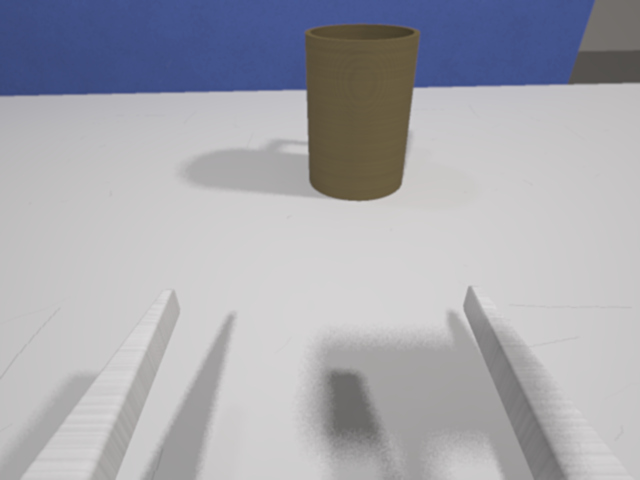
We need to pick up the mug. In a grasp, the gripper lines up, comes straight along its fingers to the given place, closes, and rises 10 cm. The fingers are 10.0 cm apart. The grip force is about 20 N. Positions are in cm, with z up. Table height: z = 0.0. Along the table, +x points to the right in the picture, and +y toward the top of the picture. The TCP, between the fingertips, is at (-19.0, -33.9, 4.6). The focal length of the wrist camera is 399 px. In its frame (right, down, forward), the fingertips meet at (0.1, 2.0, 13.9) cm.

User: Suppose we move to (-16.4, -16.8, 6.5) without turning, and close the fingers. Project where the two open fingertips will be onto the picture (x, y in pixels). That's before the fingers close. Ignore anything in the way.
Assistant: (284, 99) and (434, 98)

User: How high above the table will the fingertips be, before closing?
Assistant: 6.5 cm

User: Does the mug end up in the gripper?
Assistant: Yes
